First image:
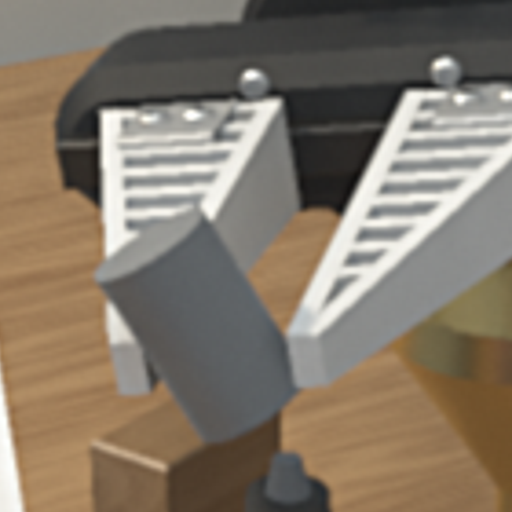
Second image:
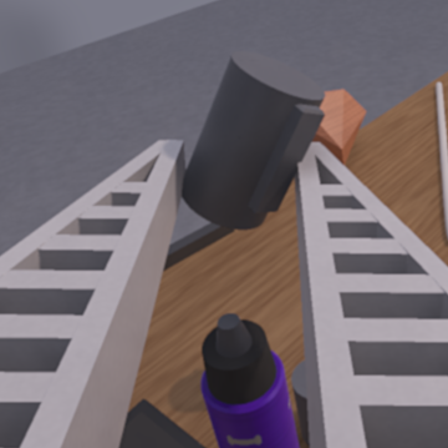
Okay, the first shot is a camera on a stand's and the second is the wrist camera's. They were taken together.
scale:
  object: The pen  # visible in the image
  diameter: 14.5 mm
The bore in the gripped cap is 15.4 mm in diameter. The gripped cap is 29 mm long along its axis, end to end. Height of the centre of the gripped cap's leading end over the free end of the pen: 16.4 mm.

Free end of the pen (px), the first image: (288, 457)
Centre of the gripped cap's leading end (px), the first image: (255, 406)
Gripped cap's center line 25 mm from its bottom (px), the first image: (163, 266)
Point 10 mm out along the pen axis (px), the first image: (287, 399)
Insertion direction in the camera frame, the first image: [-0.04, 0.87, 0.50]
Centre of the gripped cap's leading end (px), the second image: (222, 202)
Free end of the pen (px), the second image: (228, 321)
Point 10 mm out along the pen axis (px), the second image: (218, 280)
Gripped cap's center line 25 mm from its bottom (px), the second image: (270, 93)
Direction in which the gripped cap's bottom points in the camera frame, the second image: [-0.39, 0.82, 0.41]
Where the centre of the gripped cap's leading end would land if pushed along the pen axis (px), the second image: (237, 265)
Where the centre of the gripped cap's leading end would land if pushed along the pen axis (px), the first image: (256, 505)
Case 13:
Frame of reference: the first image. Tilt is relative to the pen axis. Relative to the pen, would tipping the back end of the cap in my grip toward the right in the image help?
Yes
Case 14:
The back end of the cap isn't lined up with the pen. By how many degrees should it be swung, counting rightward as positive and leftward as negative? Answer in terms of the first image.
+31°
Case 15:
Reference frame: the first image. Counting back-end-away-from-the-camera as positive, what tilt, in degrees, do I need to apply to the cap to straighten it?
-6 degrees
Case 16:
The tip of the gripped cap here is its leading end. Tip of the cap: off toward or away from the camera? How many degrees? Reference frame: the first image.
Toward, 6°
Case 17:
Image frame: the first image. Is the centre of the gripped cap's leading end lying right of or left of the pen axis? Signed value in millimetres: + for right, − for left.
-4.8
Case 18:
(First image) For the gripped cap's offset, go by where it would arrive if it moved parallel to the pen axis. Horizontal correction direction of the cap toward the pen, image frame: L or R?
R
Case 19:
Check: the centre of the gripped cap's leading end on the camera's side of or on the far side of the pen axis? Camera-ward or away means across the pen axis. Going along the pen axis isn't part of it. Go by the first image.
Camera's side
